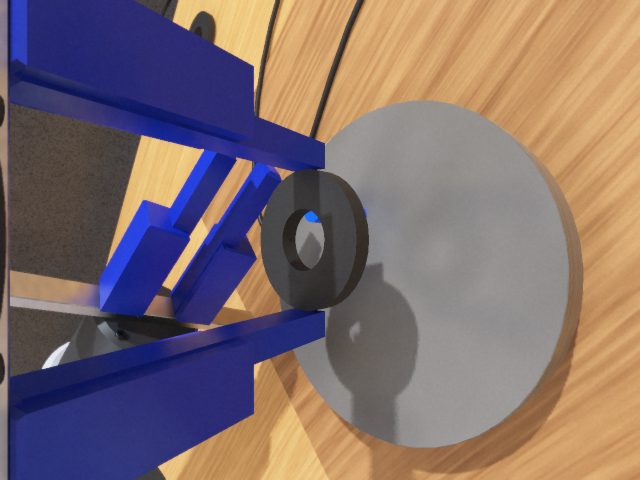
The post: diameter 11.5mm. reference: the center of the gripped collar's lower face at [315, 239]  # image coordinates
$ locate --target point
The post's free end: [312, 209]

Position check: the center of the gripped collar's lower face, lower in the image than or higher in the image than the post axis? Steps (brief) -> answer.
Leading end at [315, 239], post at [312, 209]
Gap along the axis ≈ 12.9 mm
Pushed straight on, it lands at [338, 242]
Its miss has a component of 29.1 px toward the bottom of the picture
Scale that way ≈ 2.36 px/mm
Offset = 29.1 / 2.36 = 12.3 mm
Answer: lower
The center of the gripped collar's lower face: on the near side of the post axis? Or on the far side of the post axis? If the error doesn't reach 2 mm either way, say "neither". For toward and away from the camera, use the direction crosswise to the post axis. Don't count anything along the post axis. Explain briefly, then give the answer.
Leading end at [315, 239], post at [312, 209]
Gap along the axis ≈ 12.9 mm
Pushed straight on, it lands at [338, 242]
Its miss has a component of 30.7 px to the near side
Scale that way ≈ 1.62 px/mm
Offset = 30.7 / 1.62 = 19.0 mm
Answer: near side
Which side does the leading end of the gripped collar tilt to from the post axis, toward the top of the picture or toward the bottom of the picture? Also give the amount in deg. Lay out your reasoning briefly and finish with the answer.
Leading end at [315, 239]
10 mm back along its center line: [295, 239]
If it were straight, that would be at [295, 238]
The difference has a component of 1.8 px toward the bottom of the picture
At about 2.73 px/mm, that's 1.8 / 2.73 = 0.7 mm
Its tail end leans asin(0.7 / 10) = 4° that way, so its leading end points toward the top of the picture
Answer: up, 4°
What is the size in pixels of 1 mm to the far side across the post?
1.5
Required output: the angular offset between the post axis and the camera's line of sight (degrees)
49°
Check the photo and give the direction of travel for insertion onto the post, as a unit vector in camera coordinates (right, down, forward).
[0.73, 0.07, 0.68]
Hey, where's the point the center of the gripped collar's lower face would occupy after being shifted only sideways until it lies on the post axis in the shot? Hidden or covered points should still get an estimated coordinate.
[289, 205]
